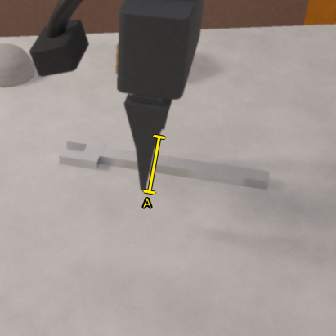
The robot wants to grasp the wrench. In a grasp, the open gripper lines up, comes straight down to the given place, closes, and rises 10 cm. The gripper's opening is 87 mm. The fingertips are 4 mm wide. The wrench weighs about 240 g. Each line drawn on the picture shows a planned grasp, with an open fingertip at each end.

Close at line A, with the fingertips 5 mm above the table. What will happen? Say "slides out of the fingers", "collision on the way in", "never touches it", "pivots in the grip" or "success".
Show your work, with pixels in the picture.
Open fingertips: [149, 192] and [159, 136]
Way in: clear.
The fingers overlap it by 4 mm from their tips.
Width at the pads: 15 mm
Once gripped, the pads press on it head-on.
Weight: about 240 g
Center of mass: [153, 163], 1 mm horizontally from the middle of where it's gripped
The pads can hold that.
Answer: success
